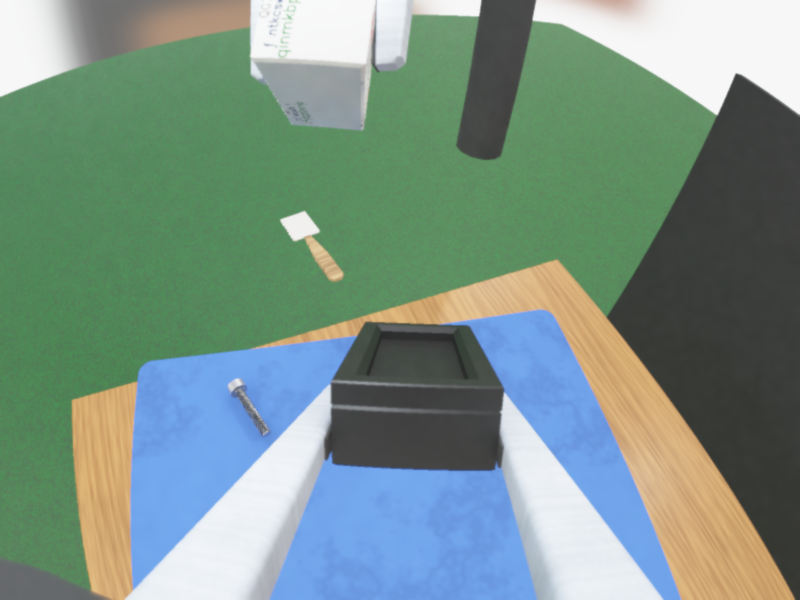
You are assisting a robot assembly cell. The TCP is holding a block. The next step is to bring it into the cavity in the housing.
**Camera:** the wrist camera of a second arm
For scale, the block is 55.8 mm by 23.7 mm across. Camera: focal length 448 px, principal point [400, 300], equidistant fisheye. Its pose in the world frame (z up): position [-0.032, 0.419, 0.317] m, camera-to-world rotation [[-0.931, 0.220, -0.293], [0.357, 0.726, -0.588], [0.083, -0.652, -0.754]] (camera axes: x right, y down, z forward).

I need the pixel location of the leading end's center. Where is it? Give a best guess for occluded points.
[318, 102]
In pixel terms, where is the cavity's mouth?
[417, 346]
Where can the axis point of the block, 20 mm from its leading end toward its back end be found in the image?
[329, 35]
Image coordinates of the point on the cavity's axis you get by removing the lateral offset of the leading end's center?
[425, 126]
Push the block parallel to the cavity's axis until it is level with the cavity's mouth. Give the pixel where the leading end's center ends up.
[313, 366]
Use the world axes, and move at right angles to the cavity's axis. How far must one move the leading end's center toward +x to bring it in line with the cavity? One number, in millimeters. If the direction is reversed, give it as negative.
-34.8
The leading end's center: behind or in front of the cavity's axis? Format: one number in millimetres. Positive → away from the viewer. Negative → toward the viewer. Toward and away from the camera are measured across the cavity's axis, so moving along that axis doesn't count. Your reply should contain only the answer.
-23.4
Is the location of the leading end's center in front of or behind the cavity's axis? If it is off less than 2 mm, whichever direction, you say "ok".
In front
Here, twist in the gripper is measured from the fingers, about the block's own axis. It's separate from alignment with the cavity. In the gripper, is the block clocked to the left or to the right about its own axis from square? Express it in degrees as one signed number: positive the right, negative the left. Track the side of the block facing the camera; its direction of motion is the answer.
+16
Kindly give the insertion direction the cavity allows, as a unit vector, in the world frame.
[0.20, 0.62, -0.76]
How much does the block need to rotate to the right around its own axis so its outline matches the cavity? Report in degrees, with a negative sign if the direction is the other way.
-7
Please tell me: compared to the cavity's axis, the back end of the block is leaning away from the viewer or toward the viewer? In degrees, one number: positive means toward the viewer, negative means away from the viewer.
-1
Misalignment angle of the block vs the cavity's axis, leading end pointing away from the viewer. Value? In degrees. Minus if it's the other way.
-1
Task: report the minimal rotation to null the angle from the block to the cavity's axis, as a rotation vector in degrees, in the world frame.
[0, 3, 3]
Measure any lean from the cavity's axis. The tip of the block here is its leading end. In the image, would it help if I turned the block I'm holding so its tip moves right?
Yes
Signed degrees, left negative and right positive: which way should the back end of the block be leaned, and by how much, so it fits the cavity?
-4°
